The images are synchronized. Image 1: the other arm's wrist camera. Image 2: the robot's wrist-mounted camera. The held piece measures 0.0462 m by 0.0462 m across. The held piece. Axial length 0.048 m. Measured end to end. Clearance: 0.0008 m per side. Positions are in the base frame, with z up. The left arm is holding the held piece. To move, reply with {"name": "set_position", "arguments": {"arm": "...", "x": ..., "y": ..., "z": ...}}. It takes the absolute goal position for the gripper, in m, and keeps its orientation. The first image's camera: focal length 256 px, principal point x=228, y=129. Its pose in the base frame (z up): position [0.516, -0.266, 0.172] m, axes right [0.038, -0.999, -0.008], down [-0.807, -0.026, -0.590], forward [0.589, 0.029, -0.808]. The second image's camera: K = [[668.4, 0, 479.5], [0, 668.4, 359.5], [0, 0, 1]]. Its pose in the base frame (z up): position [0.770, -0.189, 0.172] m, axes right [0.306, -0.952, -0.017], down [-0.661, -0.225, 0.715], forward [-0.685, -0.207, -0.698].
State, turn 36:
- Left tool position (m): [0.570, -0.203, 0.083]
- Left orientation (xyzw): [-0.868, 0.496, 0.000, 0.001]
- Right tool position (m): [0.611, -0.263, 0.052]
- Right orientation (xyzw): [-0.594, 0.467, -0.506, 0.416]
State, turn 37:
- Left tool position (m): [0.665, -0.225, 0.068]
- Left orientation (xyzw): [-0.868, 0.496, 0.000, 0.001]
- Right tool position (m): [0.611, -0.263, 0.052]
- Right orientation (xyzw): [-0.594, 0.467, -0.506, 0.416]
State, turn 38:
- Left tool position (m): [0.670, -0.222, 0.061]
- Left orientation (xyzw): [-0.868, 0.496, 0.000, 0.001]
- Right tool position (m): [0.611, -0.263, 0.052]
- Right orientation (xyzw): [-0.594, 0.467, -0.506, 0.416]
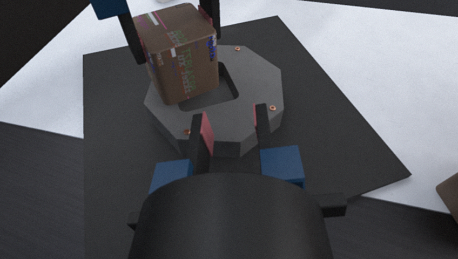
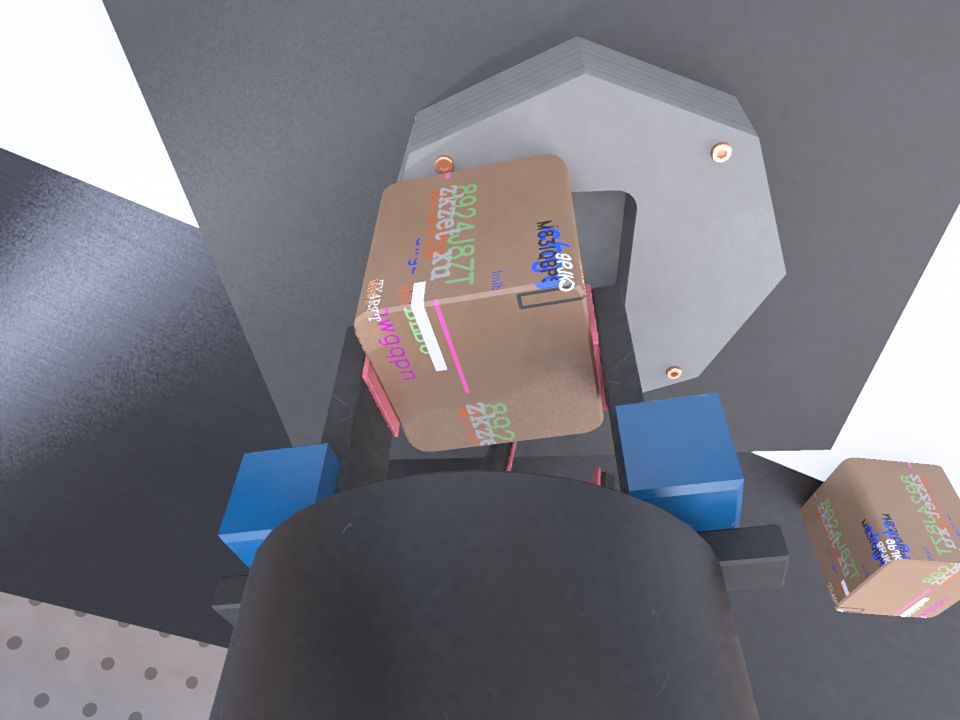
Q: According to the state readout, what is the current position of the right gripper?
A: [0.611, -0.263, 0.052]
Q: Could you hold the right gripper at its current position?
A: {"name": "set_position", "arguments": {"arm": "right", "x": 0.611, "y": -0.263, "z": 0.052}}
